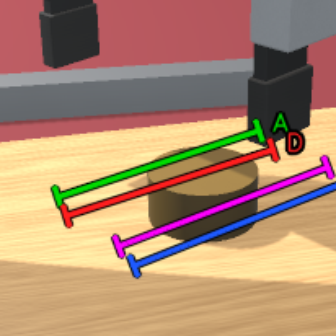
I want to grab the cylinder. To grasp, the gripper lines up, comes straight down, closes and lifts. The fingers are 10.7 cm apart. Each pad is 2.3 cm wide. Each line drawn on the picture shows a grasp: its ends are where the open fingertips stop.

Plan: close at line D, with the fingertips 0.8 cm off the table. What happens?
It's held firmly, and lifts cleanly.
